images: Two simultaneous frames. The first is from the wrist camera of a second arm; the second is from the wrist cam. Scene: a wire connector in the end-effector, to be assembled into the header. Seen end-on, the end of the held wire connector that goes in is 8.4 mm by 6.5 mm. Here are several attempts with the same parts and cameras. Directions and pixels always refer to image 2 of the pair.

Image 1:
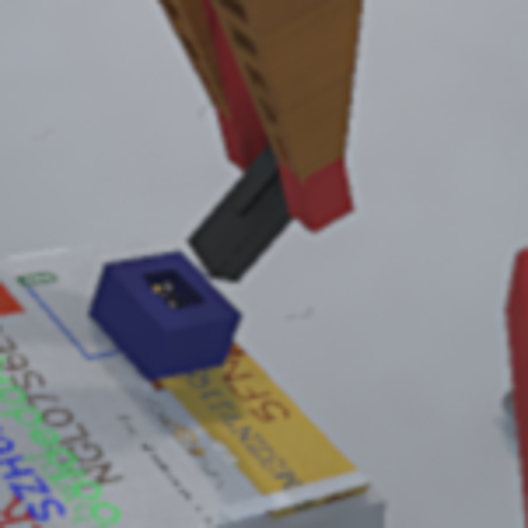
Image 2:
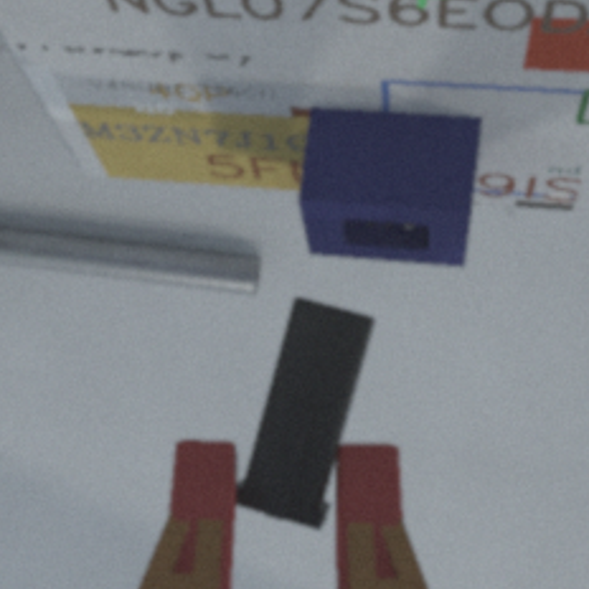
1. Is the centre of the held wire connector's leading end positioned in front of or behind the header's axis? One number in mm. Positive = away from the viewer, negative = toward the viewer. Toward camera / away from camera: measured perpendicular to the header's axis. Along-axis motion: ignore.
+2
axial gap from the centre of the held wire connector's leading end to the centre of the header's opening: 8 mm

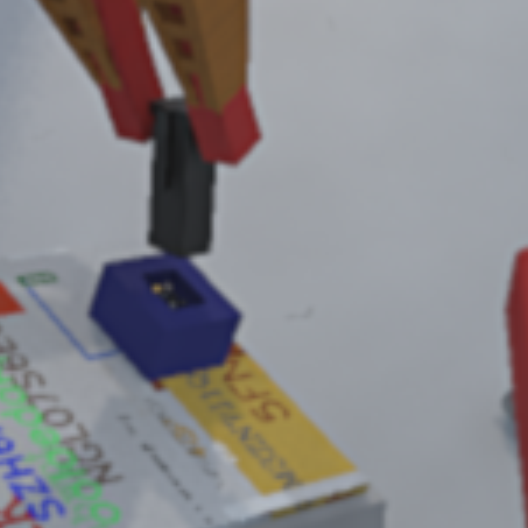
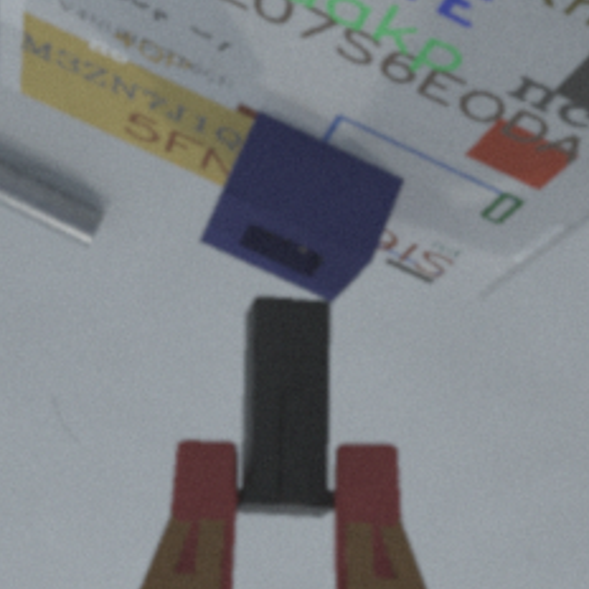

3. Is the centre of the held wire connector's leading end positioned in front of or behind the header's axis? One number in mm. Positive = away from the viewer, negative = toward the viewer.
+2
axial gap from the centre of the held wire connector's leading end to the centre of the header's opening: 5 mm

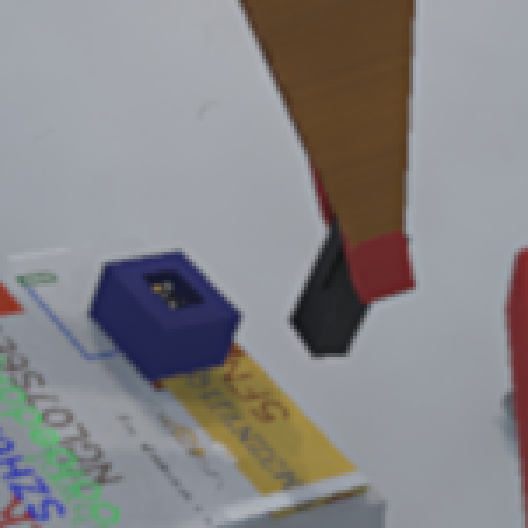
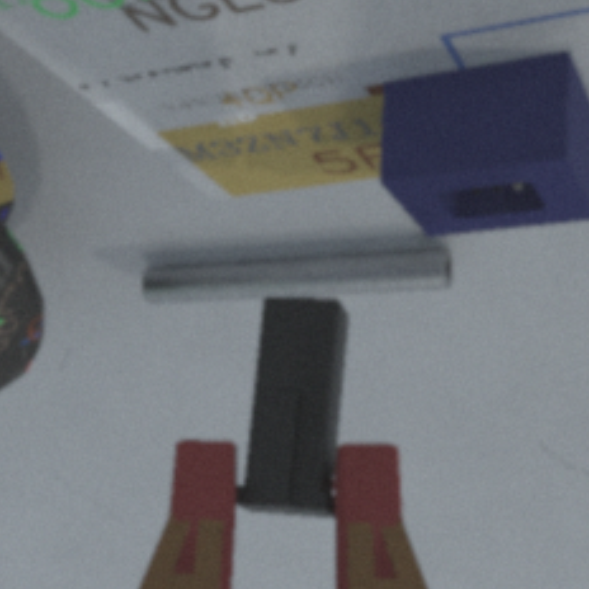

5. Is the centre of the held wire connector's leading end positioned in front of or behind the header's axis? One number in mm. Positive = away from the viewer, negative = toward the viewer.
+16
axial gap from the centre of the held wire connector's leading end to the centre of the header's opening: 6 mm

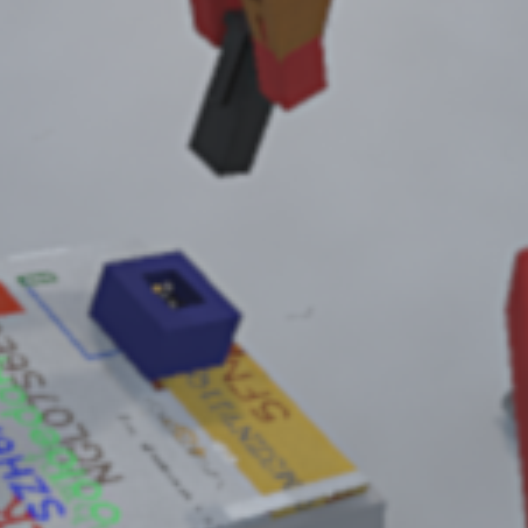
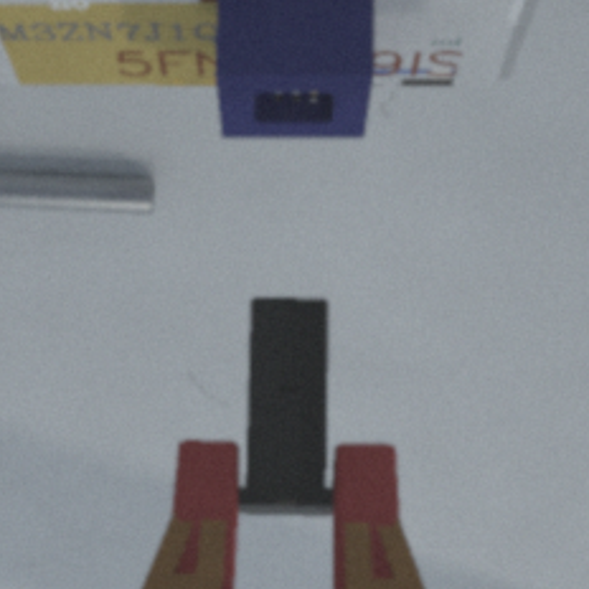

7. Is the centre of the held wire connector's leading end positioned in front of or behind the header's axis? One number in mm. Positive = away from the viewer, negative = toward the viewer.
0
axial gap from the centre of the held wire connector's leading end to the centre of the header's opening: 23 mm
